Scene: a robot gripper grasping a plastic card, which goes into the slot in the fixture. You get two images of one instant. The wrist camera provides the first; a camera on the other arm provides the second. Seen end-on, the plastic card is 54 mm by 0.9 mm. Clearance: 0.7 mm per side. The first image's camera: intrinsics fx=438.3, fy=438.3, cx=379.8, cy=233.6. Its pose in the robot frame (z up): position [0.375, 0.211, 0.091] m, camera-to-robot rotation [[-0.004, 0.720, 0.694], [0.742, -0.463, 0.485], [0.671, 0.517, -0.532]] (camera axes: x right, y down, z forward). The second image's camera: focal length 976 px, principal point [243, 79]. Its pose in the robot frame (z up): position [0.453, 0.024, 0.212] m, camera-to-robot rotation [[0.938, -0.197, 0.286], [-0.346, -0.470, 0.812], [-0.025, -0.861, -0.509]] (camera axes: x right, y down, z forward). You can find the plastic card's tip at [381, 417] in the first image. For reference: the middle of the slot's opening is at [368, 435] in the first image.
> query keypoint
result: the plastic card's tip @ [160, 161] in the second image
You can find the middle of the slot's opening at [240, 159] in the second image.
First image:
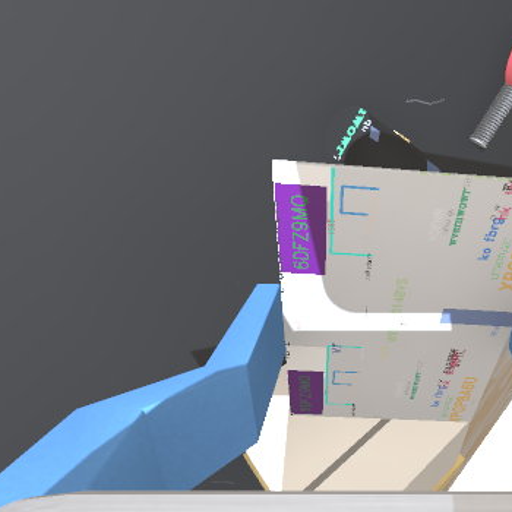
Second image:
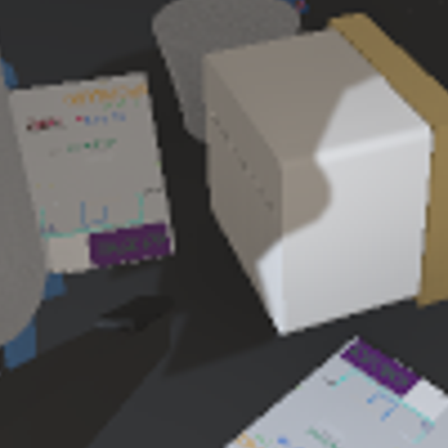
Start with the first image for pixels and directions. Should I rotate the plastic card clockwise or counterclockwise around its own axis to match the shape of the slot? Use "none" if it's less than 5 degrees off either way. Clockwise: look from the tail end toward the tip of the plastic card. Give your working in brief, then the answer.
Across its tip, its midline runs from [295, 414] to [465, 421]
Matched to the slot, that would run from [310, 476] to [437, 370]
So it's rolled about 42° clockwise
Answer: Counterclockwise

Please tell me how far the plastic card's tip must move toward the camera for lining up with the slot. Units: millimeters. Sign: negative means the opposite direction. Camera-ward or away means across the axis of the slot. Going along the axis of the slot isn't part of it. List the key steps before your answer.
The first image: tip at [381, 417], slot at [368, 435]
The second image: tip at [160, 161], slot at [240, 159]
Let g be the gap along the axis, d the offset away from the first image's camera, and s the offset to the right in the first image
s ≈ 4.1 mm
In the first image it looks 4.6 mm out along the axis: 0.37 g + 0.93 d - 0.03 s = 4.6
In the second image it looks 22.6 mm out along the axis: 0.96 g + 0.26 d + 0.06 s = 22.6
Solving: g = 24.6 mm, d = -4.7 mm
Answer: -4.7

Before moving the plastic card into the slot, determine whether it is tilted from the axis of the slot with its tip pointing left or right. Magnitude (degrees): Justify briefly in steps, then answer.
Tip at [381, 417]
50 mm back along its center line: [402, 307]
If it were straight, that would be at [382, 320]
The difference has a component of 20.1 px right
At about 4.45 px/mm, that's 20.1 / 4.45 = 4.5 mm
Its tail end leans asin(4.5 / 50) = 5° that way, so its tip points left
Answer: Left, 5 degrees

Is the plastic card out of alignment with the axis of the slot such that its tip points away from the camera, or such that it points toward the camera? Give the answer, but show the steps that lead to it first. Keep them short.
If it were straight, the plastic card would be seen about 23° from end-on
It's seen about 28° from end-on
Its tail end leans 28 - 23 = 5° away from the camera, so its tip points toward the camera
Answer: Toward

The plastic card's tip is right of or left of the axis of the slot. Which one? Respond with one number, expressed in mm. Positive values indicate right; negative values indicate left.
+4.1

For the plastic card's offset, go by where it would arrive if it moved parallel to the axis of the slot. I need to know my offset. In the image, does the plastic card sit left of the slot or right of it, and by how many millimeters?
Right of it, 4.1 mm
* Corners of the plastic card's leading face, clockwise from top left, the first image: [295, 412], [464, 419], [465, 422], [295, 415]
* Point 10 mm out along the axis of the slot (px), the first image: [368, 423]
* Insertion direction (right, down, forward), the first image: [0.00, 0.72, 0.69]
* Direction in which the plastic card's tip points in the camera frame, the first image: [-0.09, 0.77, 0.63]
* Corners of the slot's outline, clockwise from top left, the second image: [210, 110], [275, 210], [275, 217], [211, 116]
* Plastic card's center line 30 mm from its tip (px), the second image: [54, 177]
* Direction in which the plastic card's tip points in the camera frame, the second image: [0.97, -0.14, 0.19]
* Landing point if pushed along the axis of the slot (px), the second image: [239, 142]
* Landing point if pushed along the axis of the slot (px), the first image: [380, 448]

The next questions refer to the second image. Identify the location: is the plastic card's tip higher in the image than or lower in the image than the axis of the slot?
Higher

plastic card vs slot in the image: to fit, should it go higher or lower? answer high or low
low
